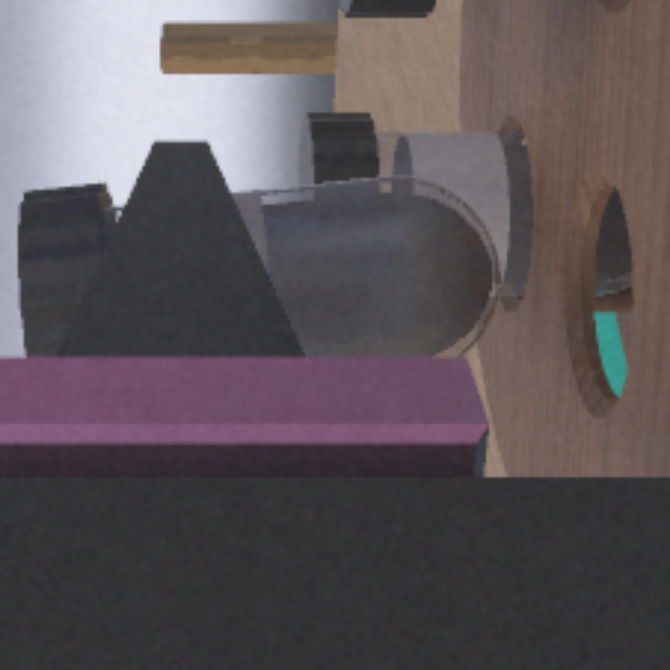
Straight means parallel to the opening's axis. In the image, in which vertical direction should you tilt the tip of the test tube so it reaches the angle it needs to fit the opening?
Down
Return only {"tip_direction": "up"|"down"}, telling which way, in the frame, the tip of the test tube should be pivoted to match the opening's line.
{"tip_direction": "down"}
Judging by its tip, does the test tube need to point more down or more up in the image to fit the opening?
down
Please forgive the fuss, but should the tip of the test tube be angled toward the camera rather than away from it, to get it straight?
No
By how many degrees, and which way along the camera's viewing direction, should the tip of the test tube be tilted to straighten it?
3° away from the camera
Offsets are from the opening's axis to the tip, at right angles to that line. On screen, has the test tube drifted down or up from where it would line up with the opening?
Up
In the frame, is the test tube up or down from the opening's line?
It's up from the line in the frame.
